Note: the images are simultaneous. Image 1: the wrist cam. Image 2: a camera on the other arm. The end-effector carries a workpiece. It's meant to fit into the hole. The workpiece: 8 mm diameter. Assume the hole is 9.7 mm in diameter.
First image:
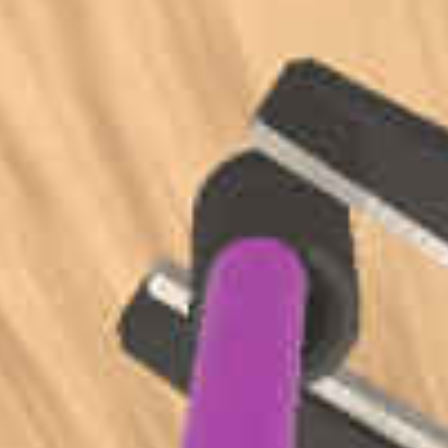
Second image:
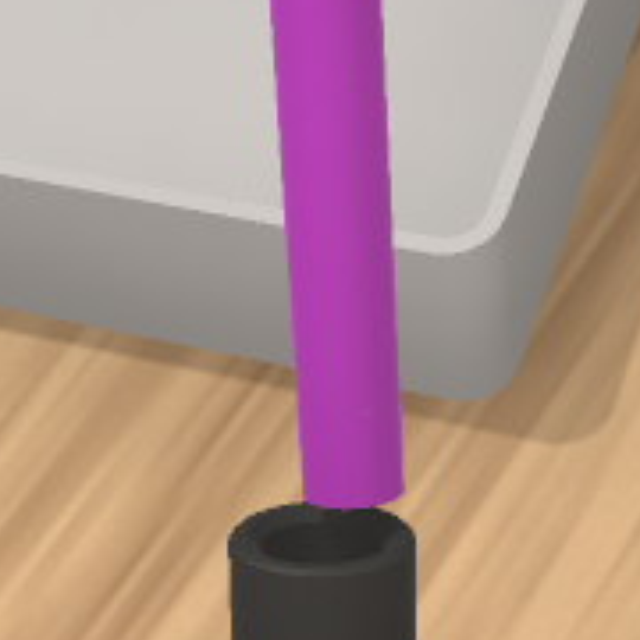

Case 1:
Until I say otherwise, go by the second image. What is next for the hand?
Tilt the workpiece's back end 3° to the right and 3° nearer to the camera, pivoting on its tip. Shift the workpiece 2.5 mm to the left and 3.4 mm nearer to the camera. Then push it straight in.
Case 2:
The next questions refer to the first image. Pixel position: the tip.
(257, 282)
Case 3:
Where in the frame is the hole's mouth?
(275, 316)
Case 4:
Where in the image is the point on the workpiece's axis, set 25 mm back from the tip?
(240, 417)
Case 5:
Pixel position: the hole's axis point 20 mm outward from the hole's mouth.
(280, 419)
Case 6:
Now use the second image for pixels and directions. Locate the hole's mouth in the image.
(321, 534)
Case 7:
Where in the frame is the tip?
(353, 492)
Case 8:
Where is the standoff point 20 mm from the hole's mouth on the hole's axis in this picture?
(318, 280)
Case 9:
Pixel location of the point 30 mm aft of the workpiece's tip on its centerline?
(331, 100)
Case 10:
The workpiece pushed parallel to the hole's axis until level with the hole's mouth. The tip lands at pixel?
(353, 516)
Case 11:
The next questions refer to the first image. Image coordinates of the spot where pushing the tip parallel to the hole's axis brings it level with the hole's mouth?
(257, 272)
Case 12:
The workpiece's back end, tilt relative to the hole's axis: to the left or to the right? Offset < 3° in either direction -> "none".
Left
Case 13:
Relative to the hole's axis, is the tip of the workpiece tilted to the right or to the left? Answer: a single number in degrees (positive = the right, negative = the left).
4
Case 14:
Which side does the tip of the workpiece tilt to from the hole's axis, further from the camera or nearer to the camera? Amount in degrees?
Nearer, 1°
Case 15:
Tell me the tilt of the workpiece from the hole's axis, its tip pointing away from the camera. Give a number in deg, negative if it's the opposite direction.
-1
